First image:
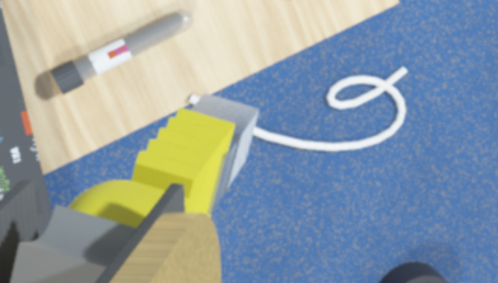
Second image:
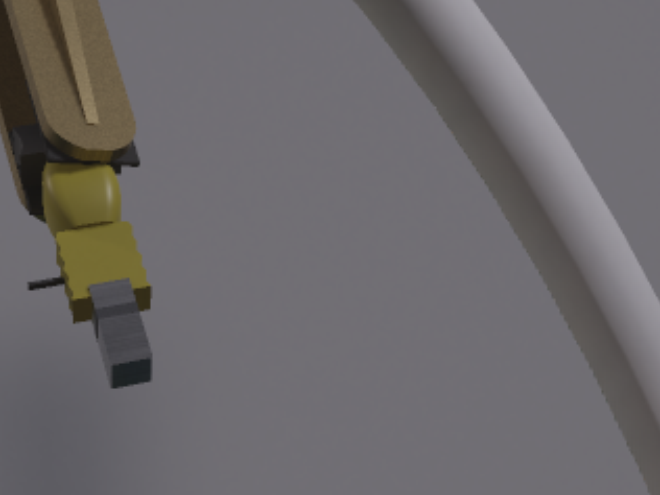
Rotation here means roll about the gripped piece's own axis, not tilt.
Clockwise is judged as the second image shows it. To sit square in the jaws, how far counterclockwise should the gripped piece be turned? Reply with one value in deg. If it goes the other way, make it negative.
-16

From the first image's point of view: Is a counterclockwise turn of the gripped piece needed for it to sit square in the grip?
Yes

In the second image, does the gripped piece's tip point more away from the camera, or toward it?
Toward
